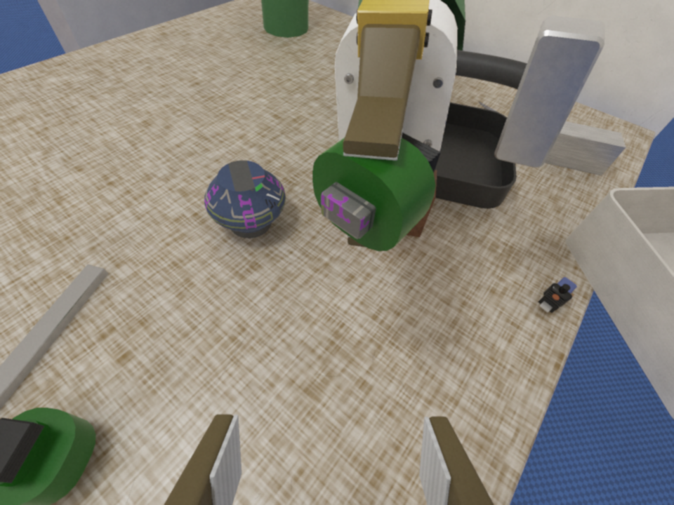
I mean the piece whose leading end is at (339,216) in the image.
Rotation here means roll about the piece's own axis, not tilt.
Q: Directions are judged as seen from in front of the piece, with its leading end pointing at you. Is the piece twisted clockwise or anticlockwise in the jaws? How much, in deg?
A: Clockwise, 6.6°
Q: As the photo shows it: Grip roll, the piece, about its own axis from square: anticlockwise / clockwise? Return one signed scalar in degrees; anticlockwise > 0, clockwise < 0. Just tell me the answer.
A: -6.6
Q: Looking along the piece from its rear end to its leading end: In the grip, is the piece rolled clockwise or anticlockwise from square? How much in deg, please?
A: Anticlockwise, 6.6°
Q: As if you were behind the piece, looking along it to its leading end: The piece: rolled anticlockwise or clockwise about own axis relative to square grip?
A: Anticlockwise
